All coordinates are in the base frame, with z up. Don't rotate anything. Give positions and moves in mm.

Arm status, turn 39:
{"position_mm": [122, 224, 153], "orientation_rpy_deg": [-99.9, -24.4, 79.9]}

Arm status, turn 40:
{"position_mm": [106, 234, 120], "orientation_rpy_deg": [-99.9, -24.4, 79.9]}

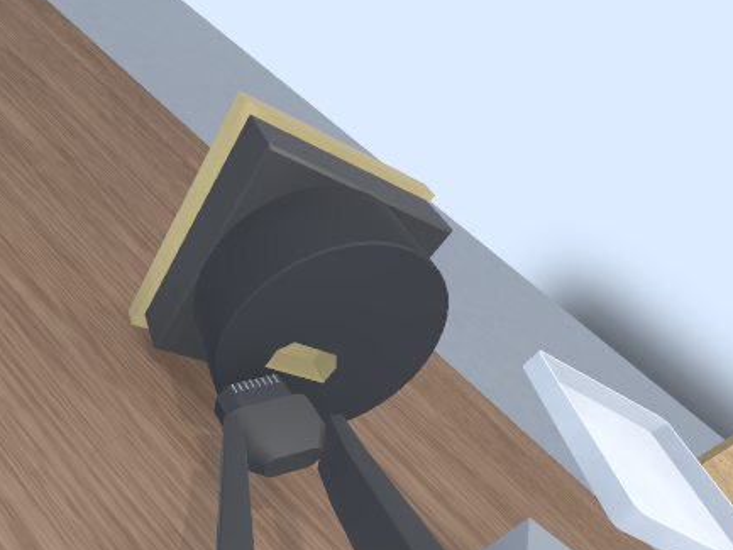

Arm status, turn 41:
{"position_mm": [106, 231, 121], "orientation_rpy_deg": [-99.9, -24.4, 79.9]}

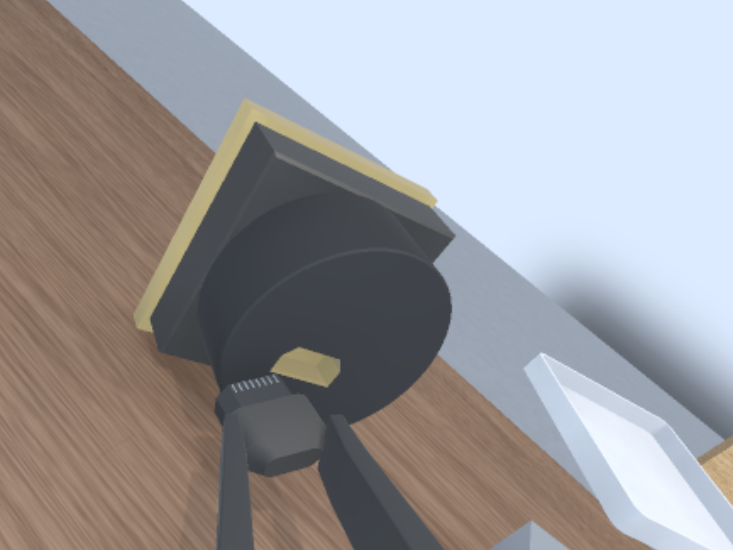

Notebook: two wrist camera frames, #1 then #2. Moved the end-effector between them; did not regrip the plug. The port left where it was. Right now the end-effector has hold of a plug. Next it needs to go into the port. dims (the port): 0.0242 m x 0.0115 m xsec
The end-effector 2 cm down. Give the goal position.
[106, 231, 101]
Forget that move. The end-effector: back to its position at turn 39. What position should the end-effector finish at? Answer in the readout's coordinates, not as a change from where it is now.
[122, 224, 153]
